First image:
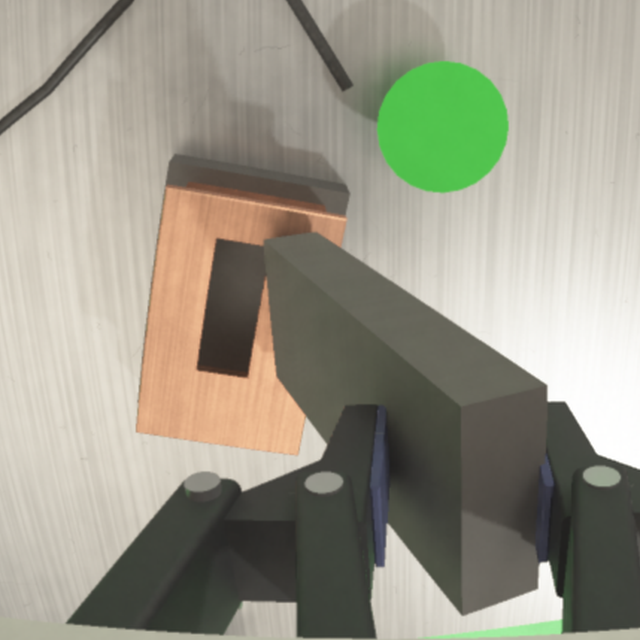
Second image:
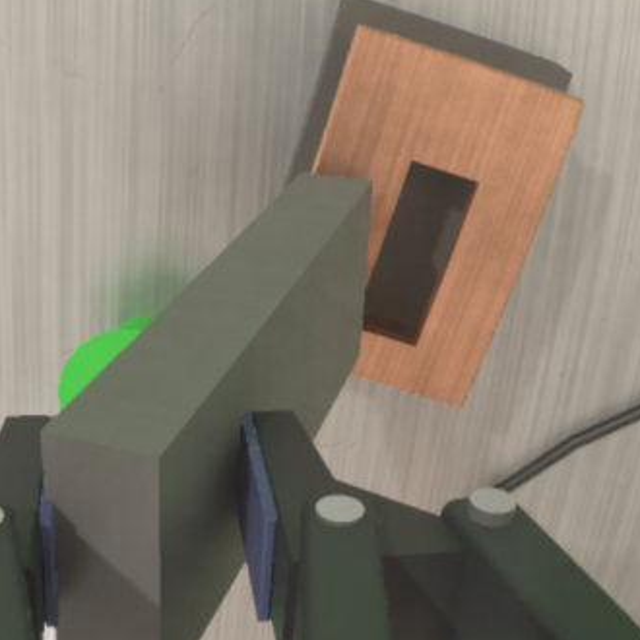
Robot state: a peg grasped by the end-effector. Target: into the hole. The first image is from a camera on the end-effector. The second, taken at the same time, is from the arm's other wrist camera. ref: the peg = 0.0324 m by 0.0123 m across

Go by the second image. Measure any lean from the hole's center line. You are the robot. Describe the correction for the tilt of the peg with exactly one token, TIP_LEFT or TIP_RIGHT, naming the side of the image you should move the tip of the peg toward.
TIP_LEFT
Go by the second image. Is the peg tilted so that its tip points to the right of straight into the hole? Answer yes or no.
yes
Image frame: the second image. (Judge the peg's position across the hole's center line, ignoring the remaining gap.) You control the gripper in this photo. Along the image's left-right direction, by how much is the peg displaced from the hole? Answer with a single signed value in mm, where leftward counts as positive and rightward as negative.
+14.6 mm
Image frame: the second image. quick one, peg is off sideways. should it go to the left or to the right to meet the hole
to the right
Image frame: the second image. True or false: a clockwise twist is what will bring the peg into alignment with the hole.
True
